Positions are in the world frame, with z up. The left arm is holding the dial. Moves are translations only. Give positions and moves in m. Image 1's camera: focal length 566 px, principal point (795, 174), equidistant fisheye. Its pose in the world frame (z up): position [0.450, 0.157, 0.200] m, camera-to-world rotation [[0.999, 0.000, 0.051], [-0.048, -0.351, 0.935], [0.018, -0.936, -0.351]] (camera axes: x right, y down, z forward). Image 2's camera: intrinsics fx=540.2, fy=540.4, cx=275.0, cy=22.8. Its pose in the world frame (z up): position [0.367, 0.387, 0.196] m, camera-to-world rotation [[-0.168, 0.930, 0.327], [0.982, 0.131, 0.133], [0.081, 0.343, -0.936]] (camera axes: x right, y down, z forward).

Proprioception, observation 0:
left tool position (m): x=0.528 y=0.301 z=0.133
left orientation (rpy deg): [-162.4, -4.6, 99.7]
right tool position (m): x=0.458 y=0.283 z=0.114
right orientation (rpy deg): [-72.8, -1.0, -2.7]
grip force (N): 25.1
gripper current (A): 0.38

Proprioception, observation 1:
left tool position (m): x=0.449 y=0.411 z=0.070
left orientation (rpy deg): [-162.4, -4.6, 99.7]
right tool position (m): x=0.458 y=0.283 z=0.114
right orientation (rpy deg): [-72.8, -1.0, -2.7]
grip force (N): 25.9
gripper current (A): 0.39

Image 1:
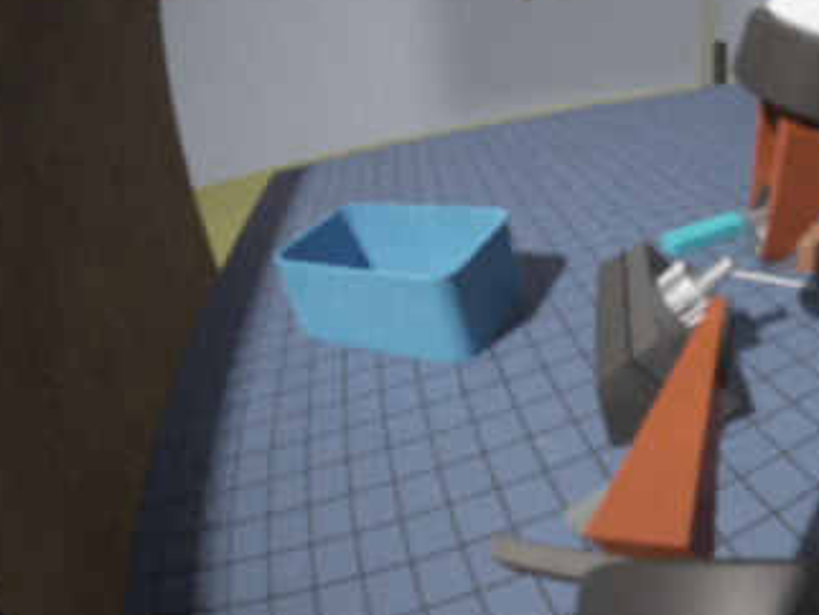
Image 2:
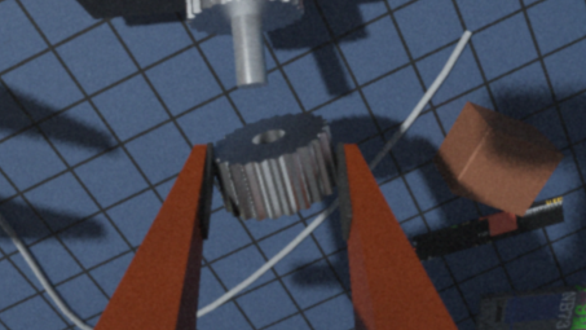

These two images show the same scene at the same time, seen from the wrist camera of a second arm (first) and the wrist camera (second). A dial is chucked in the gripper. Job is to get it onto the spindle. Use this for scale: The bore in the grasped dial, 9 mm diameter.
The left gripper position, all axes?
x=0.449 y=0.411 z=0.070
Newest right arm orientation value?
[-72.8, -1.0, -2.7]
